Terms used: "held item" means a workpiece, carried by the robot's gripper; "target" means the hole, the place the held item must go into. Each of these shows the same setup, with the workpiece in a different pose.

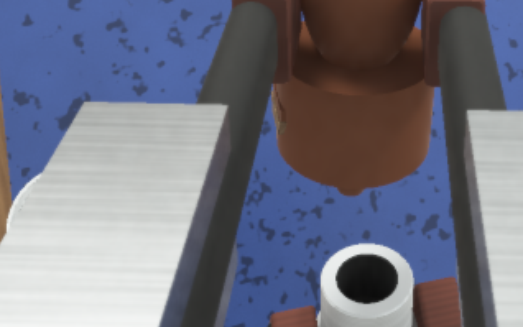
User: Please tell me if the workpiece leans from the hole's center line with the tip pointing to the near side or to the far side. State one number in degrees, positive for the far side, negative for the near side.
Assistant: -1

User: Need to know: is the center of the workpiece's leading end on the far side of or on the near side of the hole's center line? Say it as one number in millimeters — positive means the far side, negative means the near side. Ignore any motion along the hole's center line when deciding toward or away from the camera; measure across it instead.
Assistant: 0

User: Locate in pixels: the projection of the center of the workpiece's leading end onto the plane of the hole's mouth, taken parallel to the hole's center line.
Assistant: (350, 276)

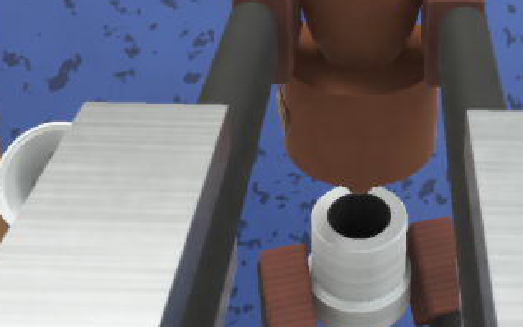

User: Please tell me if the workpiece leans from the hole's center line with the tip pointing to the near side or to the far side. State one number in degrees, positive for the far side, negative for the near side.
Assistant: 0

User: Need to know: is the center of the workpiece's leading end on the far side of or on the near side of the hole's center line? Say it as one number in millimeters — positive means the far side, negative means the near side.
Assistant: 0

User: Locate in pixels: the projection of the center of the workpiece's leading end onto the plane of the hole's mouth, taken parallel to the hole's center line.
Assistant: (359, 214)

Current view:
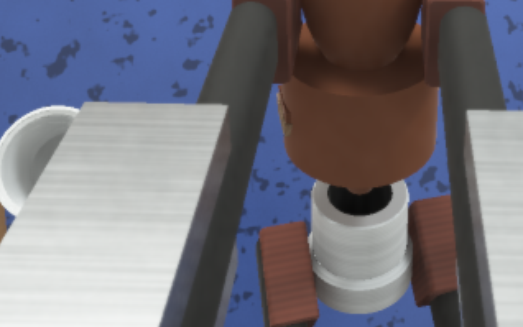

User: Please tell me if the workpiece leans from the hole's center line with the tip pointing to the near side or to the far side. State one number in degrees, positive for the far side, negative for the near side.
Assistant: 0

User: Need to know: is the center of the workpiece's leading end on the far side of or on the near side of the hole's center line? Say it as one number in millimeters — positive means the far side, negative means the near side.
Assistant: 0

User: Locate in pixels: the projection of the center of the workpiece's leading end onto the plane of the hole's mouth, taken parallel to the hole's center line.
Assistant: (359, 192)
